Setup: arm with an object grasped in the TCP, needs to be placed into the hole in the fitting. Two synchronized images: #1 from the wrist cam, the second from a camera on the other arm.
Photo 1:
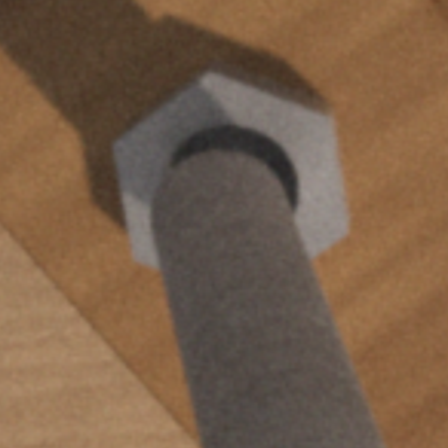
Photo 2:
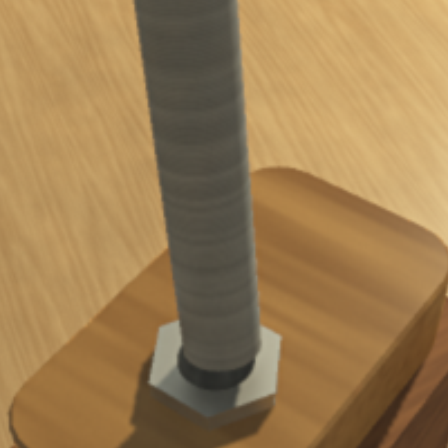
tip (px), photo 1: (218, 214)
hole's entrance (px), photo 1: (230, 189)
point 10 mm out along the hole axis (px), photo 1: (219, 230)
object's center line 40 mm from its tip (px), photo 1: (277, 404)
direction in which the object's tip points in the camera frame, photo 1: [-0.21, -0.27, 0.94]
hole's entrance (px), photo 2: (215, 358)
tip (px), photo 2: (222, 345)
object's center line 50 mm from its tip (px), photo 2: (188, 26)
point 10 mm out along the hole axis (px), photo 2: (214, 317)
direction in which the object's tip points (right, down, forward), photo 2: [0.08, 0.71, 0.70]
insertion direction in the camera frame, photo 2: [0.02, 0.57, 0.82]
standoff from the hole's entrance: 0.40 cm
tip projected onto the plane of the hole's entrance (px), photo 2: (222, 361)
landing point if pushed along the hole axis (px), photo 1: (222, 198)

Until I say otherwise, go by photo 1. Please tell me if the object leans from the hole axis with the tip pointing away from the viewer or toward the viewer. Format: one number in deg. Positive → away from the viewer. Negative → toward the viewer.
3.6

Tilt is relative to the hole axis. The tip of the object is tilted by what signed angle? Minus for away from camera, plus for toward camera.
-3.6°

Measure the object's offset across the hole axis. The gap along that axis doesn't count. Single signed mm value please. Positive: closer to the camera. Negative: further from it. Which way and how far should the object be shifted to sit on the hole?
1.1

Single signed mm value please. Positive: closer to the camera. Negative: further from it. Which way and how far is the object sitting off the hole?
-1.1

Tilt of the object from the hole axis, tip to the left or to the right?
left
